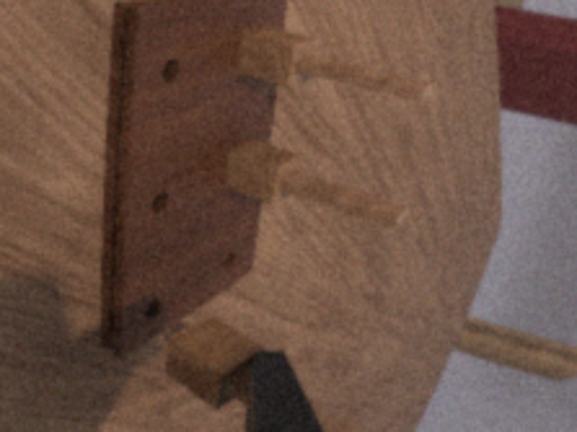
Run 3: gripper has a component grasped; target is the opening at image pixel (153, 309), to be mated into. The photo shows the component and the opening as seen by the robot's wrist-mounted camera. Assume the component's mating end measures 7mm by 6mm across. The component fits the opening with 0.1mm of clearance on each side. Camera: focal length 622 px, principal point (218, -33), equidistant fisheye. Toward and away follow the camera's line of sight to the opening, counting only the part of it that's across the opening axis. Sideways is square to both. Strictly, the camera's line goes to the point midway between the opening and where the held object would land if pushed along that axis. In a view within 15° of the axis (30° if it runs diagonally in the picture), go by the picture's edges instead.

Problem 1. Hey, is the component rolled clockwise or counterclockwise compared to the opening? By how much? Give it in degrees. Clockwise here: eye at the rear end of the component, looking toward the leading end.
Hard to tell from this view: probably between 28° clockwise and 17° counterclockwise. I'd look again from closer, or from another side.

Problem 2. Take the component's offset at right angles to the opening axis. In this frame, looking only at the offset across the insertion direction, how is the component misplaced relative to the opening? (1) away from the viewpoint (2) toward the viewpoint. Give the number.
2

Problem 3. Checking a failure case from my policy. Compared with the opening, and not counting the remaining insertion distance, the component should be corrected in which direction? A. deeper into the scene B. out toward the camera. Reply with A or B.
A

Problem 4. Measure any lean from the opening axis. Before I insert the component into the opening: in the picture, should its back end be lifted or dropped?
Lifted

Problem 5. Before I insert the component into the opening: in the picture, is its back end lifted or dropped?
Dropped

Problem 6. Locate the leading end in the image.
(173, 333)

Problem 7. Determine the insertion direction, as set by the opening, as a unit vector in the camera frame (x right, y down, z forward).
[-0.80, -0.14, 0.58]

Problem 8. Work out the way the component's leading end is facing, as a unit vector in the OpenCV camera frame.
[-0.73, -0.17, 0.66]

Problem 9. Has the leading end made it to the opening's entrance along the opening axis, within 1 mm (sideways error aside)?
no

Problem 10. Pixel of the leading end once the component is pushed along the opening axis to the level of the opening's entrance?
(111, 296)
